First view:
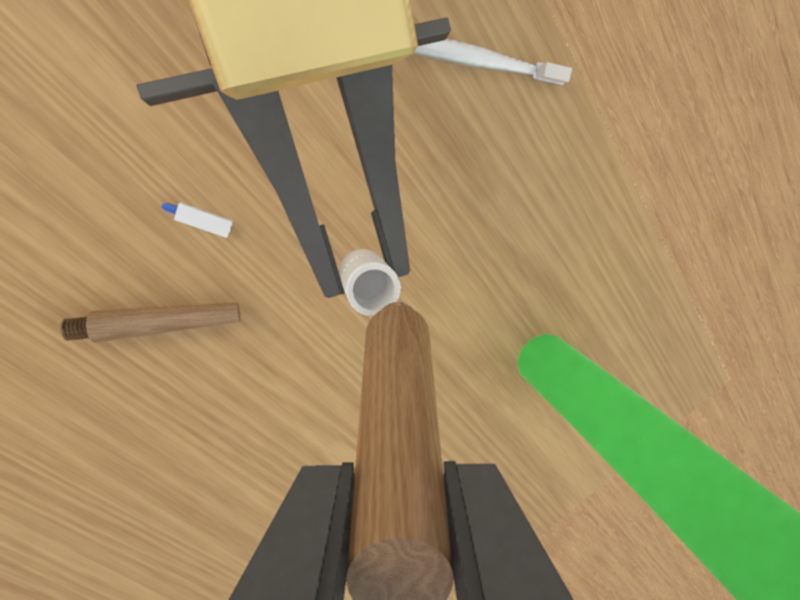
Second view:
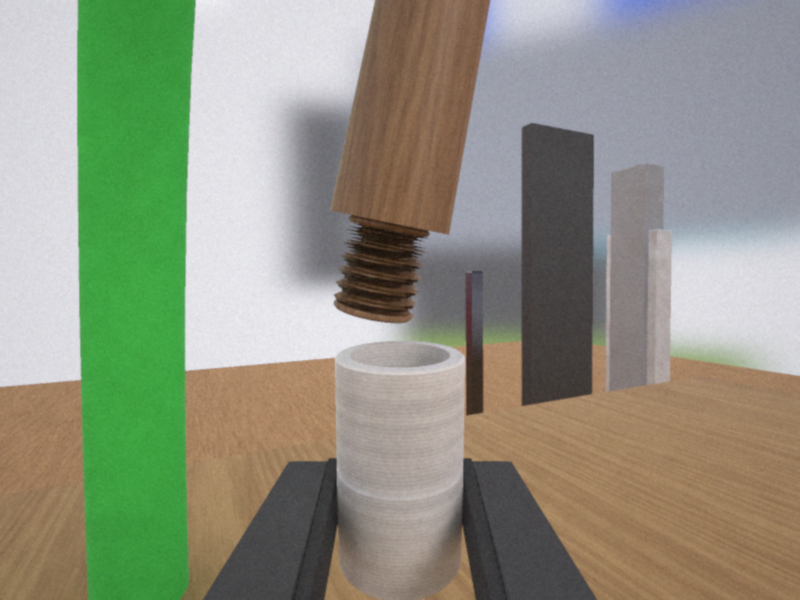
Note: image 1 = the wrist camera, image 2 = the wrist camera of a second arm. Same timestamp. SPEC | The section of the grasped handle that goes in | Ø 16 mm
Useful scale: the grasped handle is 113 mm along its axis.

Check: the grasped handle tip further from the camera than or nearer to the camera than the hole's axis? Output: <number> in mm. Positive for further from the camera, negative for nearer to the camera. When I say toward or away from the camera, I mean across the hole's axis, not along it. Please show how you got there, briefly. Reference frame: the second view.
The second view: tip at (372, 312), hole at (399, 353)
The first view: tip at (397, 320), hole at (373, 290)
Let g be the gap along the axis, d the offset away from the second view's camera, and s the offset to the right in the second view
s ≈ -4.9 mm
In the second view it looks 7.9 mm out along the axis: 0.97 g + 0.24 d + 0.01 s = 7.9
In the first view it looks 14.8 mm out along the axis: 0.29 g + 0.93 d - 0.24 s = 14.8
Solving: g = 5.0 mm, d = 13.1 mm
Answer: 13.1
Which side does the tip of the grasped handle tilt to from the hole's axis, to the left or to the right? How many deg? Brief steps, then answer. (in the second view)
Tip at (372, 312)
50 mm back along its center line: (426, 36)
If it were straight, that would be at (370, 36)
The difference has a component of 55.5 px to the right
At about 5.65 px/mm, that's 55.5 / 5.65 = 9.8 mm
Its rear end leans asin(9.8 / 50) = 11° that way, so its tip points to the left
Answer: 11 degrees left
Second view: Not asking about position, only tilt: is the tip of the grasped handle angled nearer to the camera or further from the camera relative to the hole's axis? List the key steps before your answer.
If it were straight, the grasped handle would be seen about 82° from end-on
It's seen about 78° from end-on
Its rear end leans 82 - 78 = 4° nearer to the camera, so its tip points further from the camera
Answer: further
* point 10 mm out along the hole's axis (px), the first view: (378, 296)
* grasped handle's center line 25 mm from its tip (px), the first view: (397, 344)
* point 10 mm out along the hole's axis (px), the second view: (399, 293)
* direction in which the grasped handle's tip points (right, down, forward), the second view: [-0.20, 0.97, 0.16]
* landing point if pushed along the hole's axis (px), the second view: (372, 337)
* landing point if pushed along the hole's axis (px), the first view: (394, 316)
